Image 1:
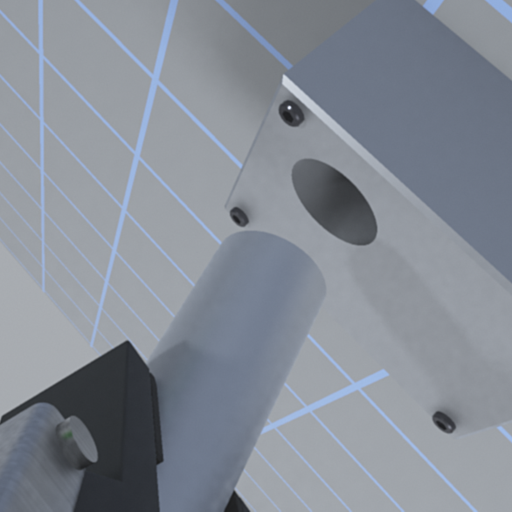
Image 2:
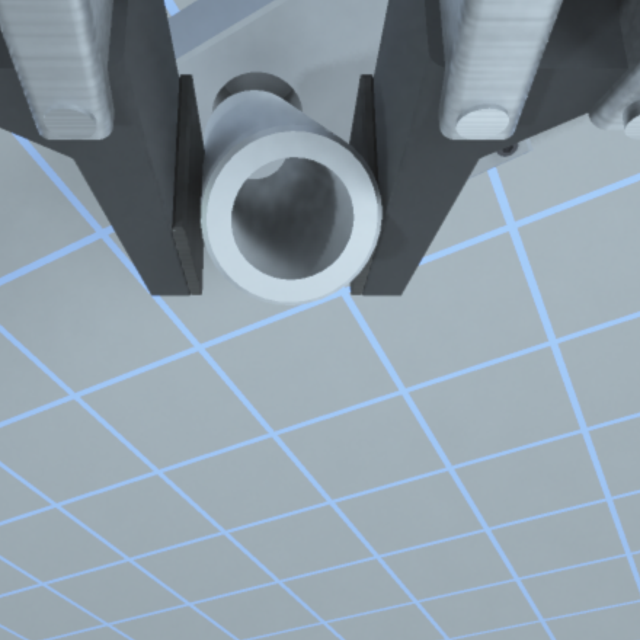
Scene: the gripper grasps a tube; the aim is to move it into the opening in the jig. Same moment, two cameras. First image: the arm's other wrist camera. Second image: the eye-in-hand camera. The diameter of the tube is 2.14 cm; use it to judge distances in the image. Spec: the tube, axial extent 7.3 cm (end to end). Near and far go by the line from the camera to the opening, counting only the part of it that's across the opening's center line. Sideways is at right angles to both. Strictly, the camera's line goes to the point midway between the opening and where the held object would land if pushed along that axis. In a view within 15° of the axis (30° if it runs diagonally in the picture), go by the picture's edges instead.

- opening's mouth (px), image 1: [332, 202]
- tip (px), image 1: [270, 274]
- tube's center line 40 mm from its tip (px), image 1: [172, 451]
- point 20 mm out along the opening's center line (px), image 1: [264, 264]
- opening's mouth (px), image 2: [257, 116]
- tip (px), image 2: [254, 144]
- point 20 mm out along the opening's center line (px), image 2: [255, 160]
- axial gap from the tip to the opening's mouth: 22 mm
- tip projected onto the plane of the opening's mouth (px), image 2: [256, 95]
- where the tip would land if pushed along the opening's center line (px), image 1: [349, 202]
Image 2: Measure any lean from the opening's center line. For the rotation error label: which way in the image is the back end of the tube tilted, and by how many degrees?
Right, 4°
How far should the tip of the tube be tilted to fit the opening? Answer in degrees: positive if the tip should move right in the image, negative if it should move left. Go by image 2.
+4°
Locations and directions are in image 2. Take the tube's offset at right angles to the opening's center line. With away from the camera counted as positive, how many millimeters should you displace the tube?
5 mm
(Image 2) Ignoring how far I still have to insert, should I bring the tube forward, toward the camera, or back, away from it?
I should bring it back.
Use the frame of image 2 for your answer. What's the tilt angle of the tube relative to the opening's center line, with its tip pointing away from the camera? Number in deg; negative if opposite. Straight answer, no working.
23
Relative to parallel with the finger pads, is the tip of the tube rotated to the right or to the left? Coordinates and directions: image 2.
left
